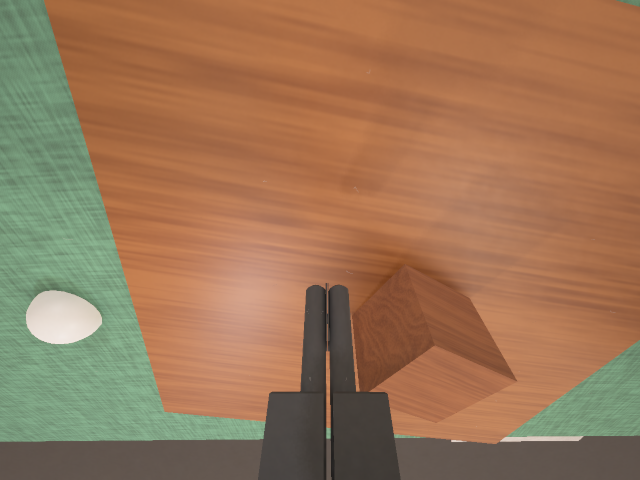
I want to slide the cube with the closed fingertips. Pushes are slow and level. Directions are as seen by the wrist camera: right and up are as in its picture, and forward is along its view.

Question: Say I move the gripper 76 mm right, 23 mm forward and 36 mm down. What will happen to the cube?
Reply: It slides, and turns clockwise by about 45° (seen from above).
